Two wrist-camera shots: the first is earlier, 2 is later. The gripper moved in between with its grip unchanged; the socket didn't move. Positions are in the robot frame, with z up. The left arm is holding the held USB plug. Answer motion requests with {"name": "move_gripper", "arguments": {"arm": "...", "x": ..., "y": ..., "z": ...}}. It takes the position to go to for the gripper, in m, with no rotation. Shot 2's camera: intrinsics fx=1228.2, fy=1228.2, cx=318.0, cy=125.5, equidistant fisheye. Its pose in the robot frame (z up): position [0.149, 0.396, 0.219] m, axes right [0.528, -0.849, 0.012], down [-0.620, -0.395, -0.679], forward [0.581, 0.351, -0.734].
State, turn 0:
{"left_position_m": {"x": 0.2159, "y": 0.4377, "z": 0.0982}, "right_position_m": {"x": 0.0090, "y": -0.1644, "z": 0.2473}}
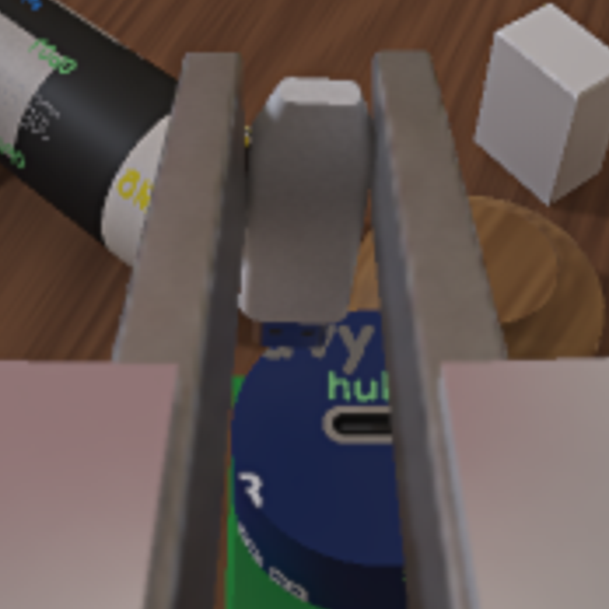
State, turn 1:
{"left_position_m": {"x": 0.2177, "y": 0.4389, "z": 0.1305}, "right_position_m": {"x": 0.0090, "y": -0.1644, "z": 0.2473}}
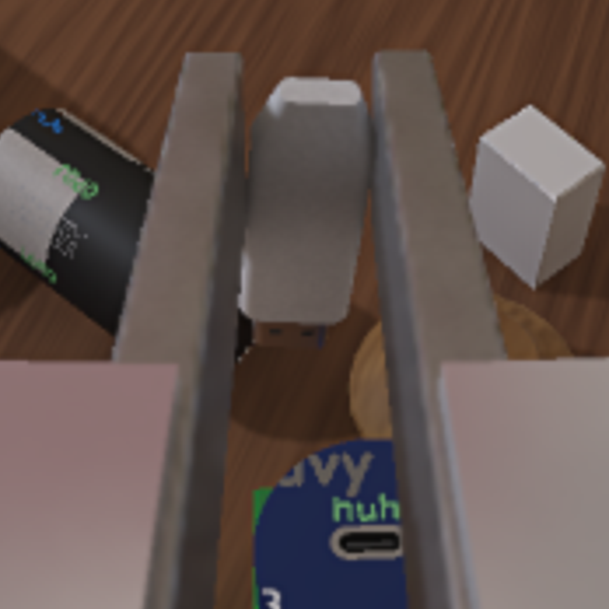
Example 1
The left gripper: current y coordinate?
0.4389 m
